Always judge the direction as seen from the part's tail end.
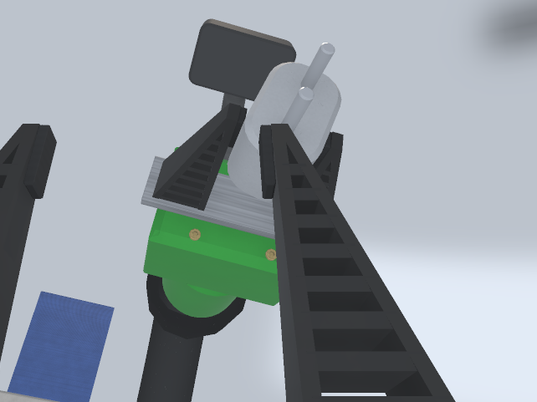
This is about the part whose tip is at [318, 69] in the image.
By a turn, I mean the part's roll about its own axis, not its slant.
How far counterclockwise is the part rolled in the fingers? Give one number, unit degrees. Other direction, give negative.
13.3
